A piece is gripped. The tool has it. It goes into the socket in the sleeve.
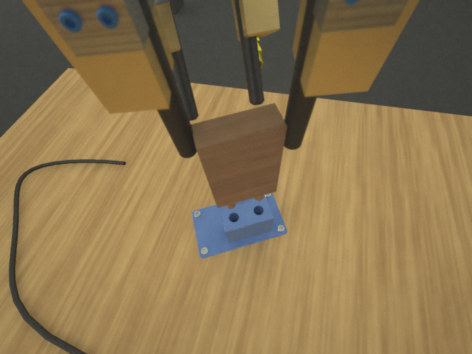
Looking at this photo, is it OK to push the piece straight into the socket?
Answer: Yes. It's lined up and straight, so push it straight in.
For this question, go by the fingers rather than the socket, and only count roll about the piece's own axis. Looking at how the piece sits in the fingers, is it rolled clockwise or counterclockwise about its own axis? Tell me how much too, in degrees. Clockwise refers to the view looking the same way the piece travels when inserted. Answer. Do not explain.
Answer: Counterclockwise, 12.4°
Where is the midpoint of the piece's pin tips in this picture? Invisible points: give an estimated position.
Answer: (245, 200)
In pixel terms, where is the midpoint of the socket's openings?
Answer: (246, 213)
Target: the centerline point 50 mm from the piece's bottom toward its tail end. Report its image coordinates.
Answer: (241, 160)
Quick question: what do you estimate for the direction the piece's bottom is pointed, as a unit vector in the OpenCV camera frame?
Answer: [0.08, 0.51, 0.85]
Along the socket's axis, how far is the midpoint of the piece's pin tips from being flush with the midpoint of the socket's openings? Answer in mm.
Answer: 25.9 mm
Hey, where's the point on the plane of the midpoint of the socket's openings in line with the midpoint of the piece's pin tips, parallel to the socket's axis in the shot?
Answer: (246, 213)
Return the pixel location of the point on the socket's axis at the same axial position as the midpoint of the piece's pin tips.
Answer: (245, 200)
